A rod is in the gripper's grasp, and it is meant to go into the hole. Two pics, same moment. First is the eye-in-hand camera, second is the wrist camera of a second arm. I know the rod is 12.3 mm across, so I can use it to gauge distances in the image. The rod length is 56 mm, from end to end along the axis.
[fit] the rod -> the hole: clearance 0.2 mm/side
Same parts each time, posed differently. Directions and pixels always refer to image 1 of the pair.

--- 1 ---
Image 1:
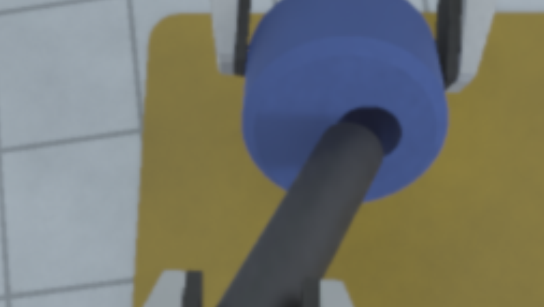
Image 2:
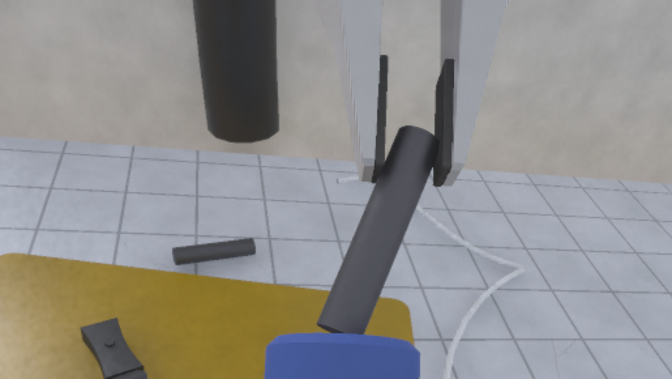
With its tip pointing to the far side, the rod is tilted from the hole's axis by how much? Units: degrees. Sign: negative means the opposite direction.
4
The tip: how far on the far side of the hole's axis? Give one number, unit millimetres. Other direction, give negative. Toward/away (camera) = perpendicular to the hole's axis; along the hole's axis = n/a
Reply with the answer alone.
1.8
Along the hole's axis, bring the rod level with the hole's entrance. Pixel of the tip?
[350, 143]
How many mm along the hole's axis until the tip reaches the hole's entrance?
2.3 mm

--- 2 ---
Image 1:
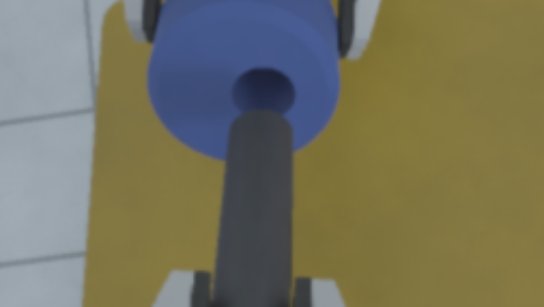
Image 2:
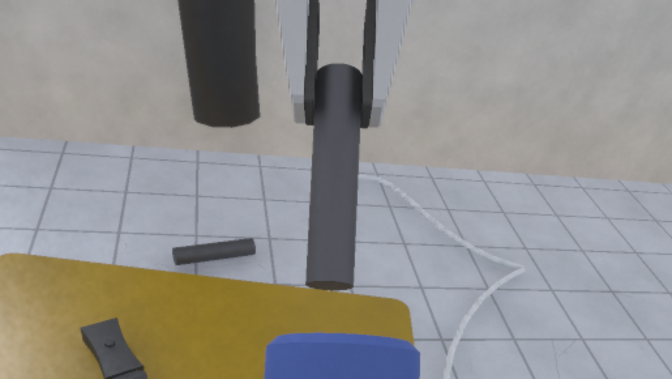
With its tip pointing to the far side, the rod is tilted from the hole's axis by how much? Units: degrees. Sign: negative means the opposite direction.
0
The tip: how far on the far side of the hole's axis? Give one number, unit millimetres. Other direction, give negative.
0.0
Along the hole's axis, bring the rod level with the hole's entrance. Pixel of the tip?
[263, 94]
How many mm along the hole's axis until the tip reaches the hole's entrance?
14.0 mm

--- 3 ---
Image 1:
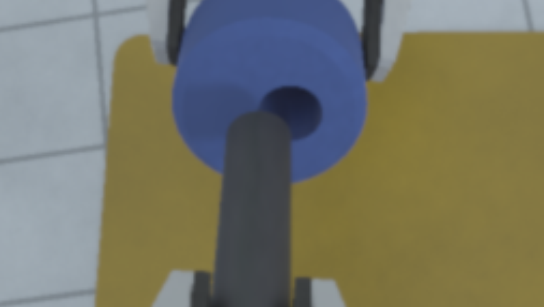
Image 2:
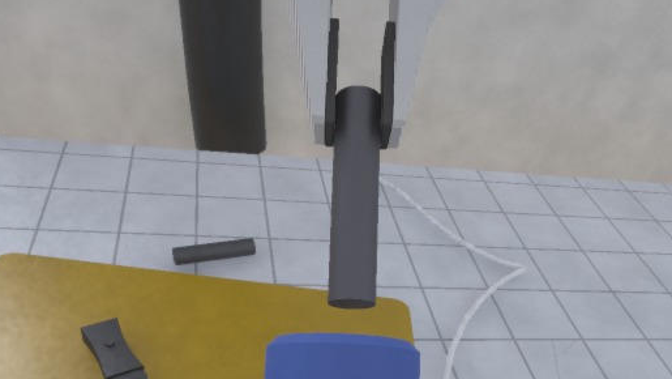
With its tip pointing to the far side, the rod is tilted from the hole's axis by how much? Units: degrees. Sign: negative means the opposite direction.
-3
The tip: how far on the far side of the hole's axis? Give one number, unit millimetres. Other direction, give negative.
-0.2
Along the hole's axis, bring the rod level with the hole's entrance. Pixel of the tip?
[260, 111]
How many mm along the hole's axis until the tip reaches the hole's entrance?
9.5 mm

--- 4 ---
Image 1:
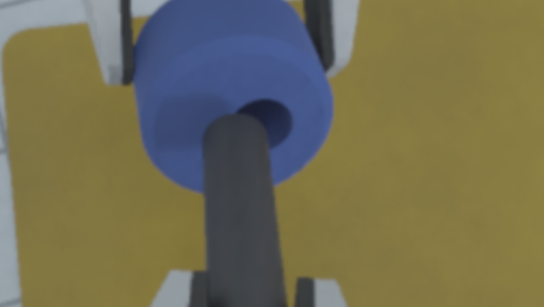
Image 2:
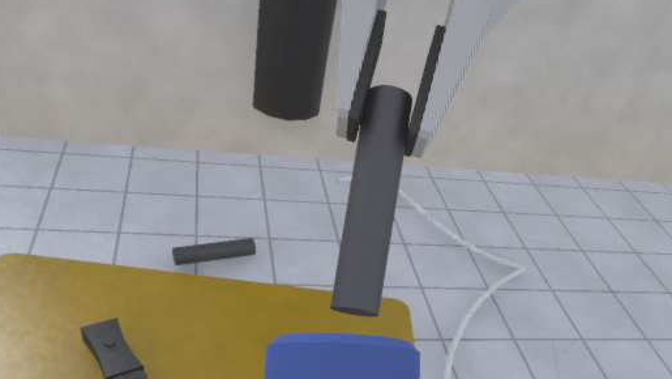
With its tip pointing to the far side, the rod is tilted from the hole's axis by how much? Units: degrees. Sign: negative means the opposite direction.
3
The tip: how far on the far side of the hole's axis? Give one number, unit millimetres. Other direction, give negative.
-3.9
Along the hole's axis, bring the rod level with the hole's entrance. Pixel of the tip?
[229, 118]
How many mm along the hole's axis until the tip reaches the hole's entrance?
7.3 mm
